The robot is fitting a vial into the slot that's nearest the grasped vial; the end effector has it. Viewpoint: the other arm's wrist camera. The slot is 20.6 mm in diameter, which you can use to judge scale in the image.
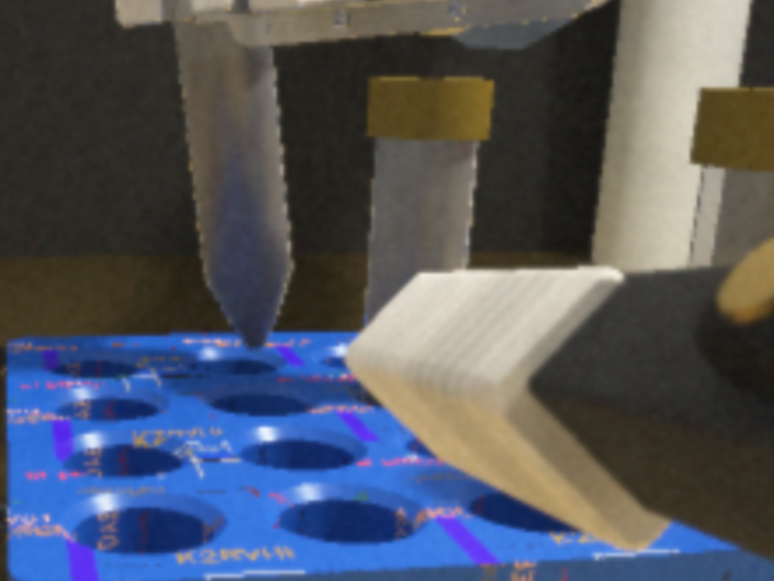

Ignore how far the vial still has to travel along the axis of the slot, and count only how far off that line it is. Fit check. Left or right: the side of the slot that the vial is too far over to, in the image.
Right
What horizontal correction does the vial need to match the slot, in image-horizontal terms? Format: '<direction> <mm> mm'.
left 5.3 mm
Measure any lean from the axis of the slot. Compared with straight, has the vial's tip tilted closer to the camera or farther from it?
Farther from the camera.
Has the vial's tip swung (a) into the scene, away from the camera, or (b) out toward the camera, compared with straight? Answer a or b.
a
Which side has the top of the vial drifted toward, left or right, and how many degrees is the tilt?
Left, 8°
